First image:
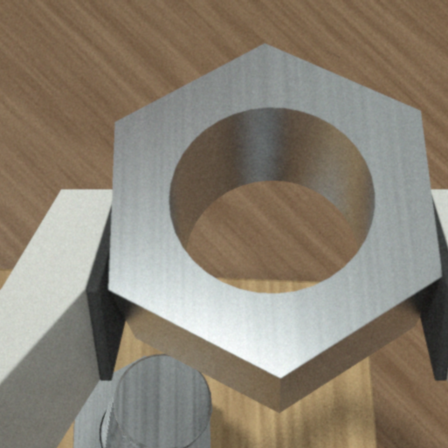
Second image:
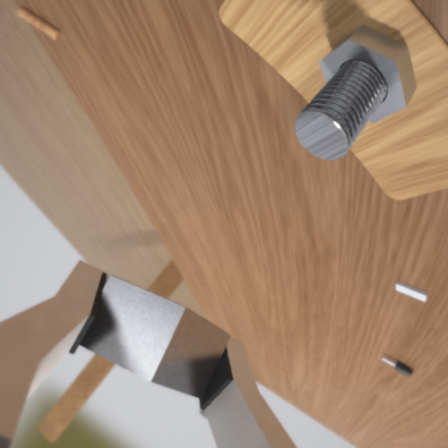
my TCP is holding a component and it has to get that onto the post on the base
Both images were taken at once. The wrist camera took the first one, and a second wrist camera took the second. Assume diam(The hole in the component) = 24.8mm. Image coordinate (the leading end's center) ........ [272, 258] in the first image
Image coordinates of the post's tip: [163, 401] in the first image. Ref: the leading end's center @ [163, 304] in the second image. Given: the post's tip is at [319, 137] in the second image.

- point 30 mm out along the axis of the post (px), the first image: [181, 373]
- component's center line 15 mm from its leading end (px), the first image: [272, 214]
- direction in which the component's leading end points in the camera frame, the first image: [0.00, 0.39, 0.92]
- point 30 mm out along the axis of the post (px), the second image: [281, 186]
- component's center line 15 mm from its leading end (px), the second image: [142, 350]
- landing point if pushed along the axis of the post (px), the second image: [304, 132]
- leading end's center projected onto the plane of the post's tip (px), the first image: [184, 383]

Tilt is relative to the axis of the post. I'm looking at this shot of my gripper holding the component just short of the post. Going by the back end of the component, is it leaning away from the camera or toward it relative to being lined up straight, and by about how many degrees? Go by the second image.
Away from the camera, 5°

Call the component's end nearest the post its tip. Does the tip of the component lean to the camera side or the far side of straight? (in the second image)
It leans to the camera side, by 5°.

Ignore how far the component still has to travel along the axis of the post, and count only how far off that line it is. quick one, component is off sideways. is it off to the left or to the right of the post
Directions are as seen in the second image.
to the left

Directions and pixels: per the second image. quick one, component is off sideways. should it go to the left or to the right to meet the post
to the right

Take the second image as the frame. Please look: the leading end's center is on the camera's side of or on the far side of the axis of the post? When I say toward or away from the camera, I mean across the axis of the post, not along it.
far side

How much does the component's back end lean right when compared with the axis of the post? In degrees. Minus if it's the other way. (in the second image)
13

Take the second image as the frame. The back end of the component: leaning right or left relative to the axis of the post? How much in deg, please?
13° right

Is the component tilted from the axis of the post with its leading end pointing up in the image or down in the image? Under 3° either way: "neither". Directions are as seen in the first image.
neither
